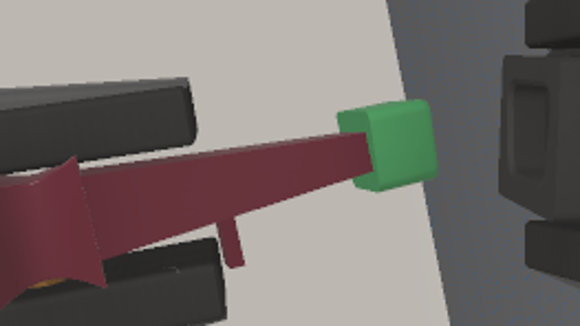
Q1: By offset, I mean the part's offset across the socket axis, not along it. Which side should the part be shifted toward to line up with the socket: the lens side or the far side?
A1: the lens side
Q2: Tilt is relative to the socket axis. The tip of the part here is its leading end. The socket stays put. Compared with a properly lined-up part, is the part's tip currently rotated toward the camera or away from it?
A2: The tip is rotated 8° away from the camera.
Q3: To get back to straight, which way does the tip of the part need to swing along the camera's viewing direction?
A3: Toward the camera
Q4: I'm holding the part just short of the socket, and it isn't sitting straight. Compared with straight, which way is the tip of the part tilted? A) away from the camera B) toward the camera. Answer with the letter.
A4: A
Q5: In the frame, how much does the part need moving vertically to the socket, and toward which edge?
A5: 1 mm, toward the top edge
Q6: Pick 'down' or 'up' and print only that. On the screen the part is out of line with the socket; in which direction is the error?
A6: down
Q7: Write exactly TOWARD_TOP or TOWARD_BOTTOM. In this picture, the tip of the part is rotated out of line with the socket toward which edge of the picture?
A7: TOWARD_TOP
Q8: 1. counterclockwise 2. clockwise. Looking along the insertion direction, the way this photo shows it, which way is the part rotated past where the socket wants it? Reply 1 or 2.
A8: 1
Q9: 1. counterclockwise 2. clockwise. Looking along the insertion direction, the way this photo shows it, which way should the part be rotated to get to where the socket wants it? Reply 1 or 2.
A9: 2
